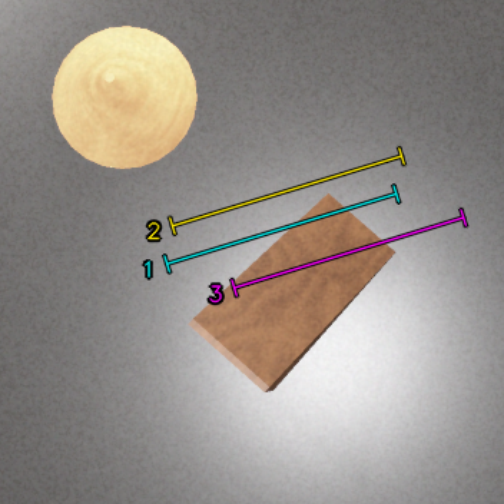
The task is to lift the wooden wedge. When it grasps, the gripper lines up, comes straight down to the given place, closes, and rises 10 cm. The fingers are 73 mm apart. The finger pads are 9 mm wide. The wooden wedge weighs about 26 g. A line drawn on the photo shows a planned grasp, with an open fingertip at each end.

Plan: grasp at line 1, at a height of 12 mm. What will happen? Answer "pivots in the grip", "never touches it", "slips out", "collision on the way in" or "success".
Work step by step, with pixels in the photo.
Open fingertips: [167, 263] and [396, 193]
Way in: clear.
The fingers overlap it by 9 mm from their tips.
They meet a corner or a slope.
That's too steep for friction to hold.
Answer: slips out
